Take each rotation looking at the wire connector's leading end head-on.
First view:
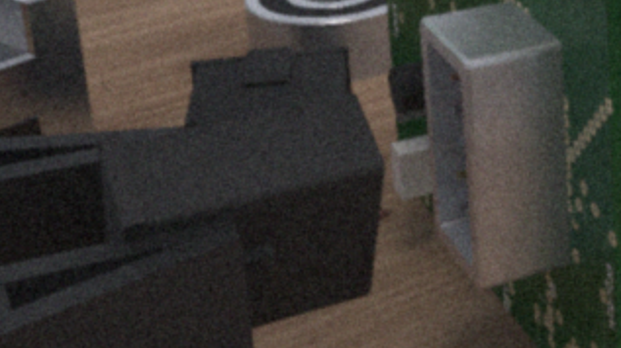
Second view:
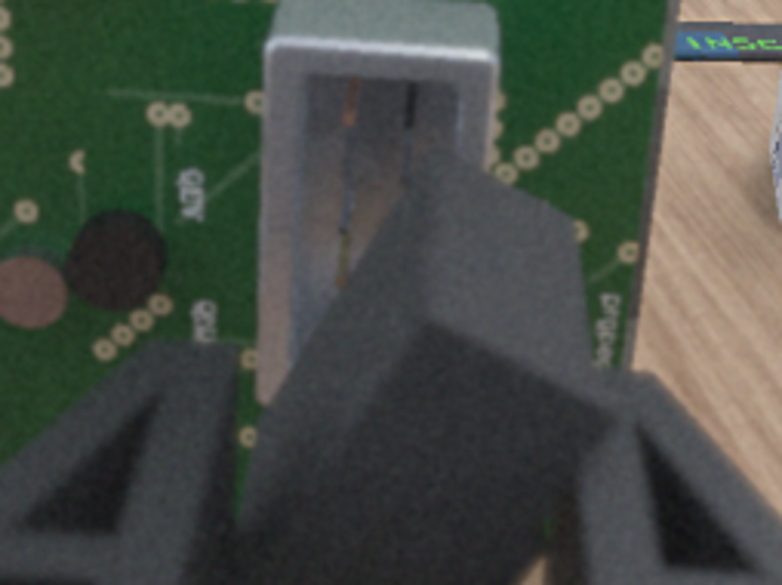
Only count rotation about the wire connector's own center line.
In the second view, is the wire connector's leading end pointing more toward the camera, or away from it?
away
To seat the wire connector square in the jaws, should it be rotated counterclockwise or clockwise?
clockwise
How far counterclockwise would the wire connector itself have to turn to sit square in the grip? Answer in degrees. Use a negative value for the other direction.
-26.4
